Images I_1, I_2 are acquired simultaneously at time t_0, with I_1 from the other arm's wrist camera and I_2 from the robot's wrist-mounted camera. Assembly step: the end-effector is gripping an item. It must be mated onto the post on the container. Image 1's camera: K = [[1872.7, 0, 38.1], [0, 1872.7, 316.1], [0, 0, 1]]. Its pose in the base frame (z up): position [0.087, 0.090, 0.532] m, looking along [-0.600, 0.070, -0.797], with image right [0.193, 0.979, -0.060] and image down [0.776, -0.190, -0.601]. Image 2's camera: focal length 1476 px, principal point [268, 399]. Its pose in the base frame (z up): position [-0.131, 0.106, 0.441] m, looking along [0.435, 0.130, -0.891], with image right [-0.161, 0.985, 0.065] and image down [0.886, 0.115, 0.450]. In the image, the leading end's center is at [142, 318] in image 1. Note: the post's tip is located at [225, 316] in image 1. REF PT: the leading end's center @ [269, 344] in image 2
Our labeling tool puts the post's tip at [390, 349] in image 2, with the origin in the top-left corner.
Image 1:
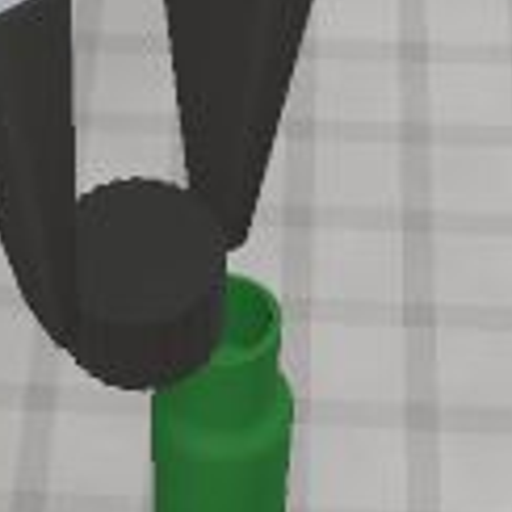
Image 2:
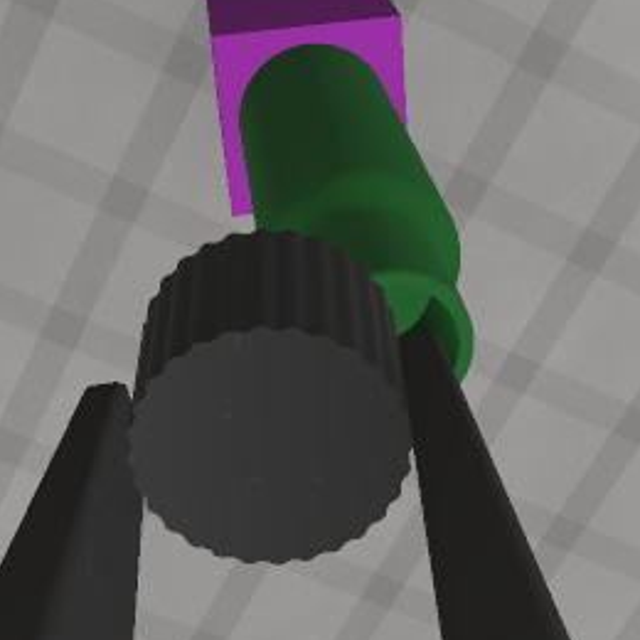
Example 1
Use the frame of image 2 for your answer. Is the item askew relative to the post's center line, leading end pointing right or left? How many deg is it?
Right, 4.8°
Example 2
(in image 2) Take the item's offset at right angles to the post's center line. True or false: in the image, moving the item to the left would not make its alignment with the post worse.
False
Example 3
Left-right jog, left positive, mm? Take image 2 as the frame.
-11 mm
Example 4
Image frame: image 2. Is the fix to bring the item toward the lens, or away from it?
Away from the lens, 5 mm.
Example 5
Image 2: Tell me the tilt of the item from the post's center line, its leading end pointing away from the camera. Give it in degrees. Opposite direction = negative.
-4.1
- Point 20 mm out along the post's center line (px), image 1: [228, 230]
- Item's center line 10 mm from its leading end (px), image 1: [139, 282]
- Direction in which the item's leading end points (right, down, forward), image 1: [0.09, 0.51, 0.85]
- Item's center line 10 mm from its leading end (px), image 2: [269, 399]
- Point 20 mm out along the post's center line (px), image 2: [422, 446]
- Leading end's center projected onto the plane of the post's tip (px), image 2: [267, 331]
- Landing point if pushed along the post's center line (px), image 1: [142, 330]
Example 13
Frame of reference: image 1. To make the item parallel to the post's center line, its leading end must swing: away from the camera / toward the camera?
Toward
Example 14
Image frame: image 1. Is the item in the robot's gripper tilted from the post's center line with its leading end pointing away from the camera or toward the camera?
Away
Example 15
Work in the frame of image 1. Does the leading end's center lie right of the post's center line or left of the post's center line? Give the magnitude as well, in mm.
Left, 12 mm
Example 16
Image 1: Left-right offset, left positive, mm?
12 mm
